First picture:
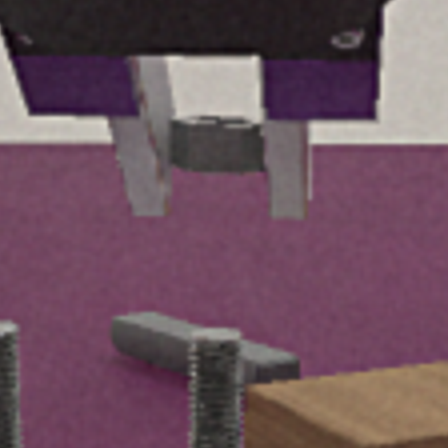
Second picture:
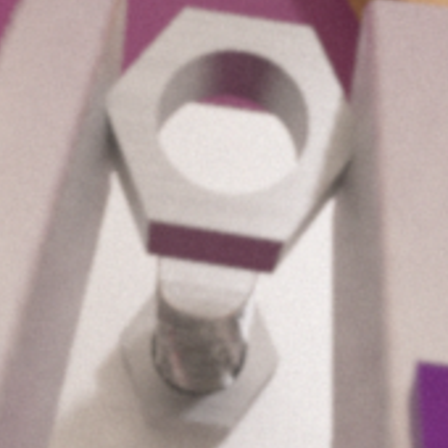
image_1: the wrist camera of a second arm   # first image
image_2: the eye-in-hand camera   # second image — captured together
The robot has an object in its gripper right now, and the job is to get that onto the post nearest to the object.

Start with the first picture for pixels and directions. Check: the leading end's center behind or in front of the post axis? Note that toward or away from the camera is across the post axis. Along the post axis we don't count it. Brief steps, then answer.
The first picture: leading end at x=219, y=168, post at x=216, y=333
The second picture: leading end at x=224, y=162, post at x=208, y=268
Let g be the gap along the axis, d the offset away from the first picture's camera, and s the offset to the right in the first picture
s ≈ 0.3 mm
In the first picture it looks 29.4 mm out along the axis: 0.97 g + 0.23 d = 29.4
In the second picture it looks 7.8 mm out along the axis: 0.29 g + 0.96 d + 0.06 s = 7.8
Solving: g = 30.6 mm, d = -1.1 mm
Final answer: in front
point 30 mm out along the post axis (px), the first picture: x=217, y=169
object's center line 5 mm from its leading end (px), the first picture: x=220, y=139
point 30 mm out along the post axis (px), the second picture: x=221, y=152
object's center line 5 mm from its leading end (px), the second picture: x=229, y=137
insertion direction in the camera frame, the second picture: [-0.05, 0.51, 0.86]
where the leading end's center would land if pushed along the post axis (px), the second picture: x=210, y=279
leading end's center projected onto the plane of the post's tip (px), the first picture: x=217, y=334
